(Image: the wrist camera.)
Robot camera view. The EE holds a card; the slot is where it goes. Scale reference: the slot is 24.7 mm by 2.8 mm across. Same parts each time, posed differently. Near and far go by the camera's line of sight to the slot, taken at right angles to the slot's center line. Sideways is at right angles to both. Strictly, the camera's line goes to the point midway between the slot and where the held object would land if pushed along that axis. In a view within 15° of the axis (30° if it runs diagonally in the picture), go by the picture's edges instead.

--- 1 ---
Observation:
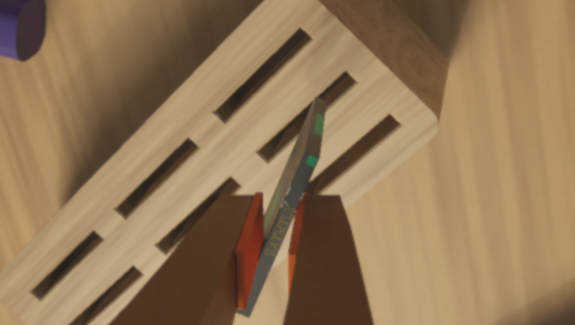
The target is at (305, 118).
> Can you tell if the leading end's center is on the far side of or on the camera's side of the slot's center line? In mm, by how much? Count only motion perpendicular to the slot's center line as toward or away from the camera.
Far side, 1 mm
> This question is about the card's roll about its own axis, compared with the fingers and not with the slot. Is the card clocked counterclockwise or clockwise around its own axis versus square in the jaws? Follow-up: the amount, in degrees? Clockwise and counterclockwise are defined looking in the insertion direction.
Clockwise, 23°
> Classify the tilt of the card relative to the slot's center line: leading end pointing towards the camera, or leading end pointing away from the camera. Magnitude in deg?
Away, 15°
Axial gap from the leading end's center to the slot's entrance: 13 mm

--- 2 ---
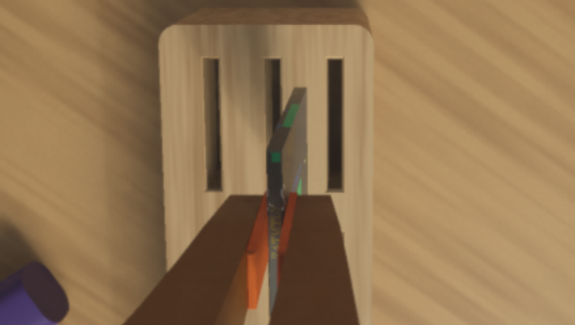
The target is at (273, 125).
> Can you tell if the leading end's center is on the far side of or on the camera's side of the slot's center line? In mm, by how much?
Far side, 1 mm
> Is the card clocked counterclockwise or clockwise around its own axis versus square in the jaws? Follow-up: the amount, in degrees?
0°
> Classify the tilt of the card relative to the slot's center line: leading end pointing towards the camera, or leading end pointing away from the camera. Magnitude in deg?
Towards, 3°
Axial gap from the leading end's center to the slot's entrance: 10 mm

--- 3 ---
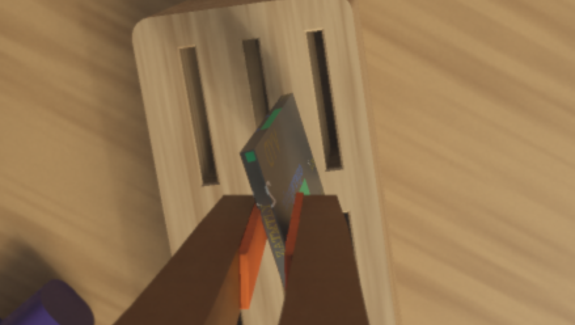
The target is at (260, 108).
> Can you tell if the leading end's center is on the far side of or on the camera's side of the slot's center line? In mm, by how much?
Far side, 3 mm
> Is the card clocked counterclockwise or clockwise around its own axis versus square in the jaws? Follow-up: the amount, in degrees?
Counterclockwise, 17°
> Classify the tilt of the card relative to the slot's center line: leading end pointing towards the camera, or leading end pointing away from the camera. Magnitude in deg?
Towards, 1°
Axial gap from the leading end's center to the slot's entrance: 5 mm

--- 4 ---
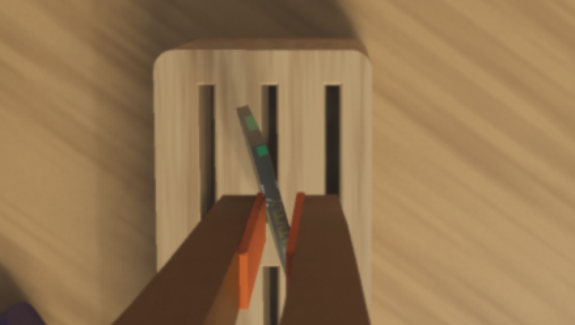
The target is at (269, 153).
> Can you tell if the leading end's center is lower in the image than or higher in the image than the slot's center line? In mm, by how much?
Lower, 2 mm
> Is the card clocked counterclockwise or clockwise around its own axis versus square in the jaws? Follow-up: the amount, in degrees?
Counterclockwise, 15°
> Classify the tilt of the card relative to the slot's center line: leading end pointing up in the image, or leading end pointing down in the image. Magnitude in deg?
0°
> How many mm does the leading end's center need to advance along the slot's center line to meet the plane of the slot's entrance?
Can't tell exactly from nearly end-on: about 0 to 9 mm. A side view would help.

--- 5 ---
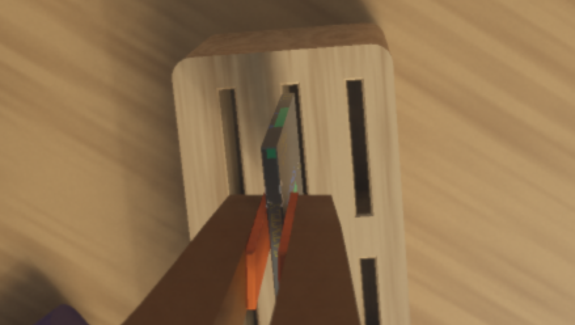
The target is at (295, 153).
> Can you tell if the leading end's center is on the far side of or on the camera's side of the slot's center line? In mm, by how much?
0 mm
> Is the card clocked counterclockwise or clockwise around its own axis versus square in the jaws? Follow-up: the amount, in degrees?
Counterclockwise, 4°
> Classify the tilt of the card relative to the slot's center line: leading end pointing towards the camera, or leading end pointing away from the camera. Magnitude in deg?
0°
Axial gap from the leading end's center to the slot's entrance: 6 mm

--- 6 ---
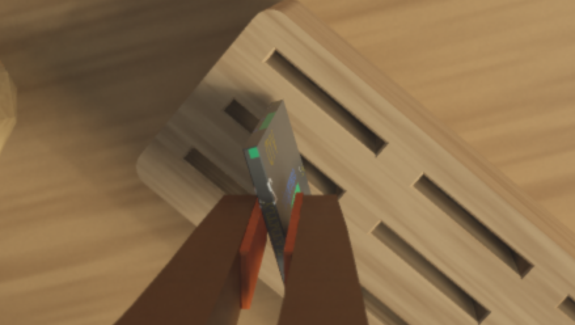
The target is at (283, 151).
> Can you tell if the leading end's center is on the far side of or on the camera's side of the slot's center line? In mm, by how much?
Far side, 1 mm
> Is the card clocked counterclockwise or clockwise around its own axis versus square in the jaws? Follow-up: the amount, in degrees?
Counterclockwise, 16°
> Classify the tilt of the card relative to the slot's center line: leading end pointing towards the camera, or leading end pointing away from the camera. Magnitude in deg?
Away, 1°
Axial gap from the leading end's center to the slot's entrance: 1 mm
